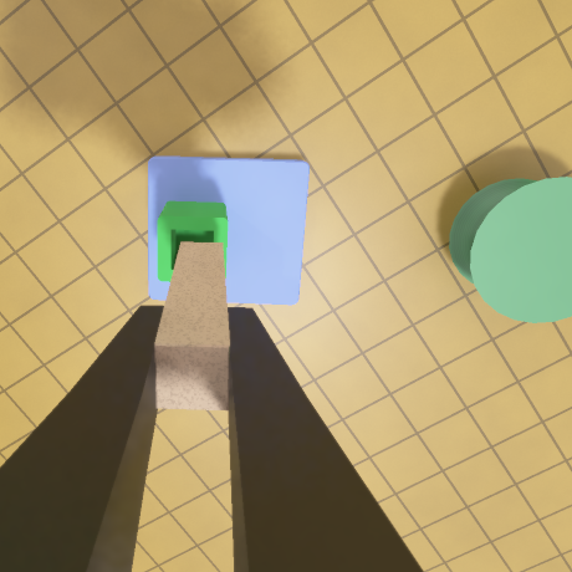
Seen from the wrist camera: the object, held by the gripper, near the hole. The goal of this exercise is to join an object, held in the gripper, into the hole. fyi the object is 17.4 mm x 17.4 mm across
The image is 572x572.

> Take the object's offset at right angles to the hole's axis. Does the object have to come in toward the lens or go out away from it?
in
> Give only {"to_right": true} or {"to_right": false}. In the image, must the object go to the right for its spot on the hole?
{"to_right": false}
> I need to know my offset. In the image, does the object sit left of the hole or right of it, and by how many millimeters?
Right of it, 4.6 mm
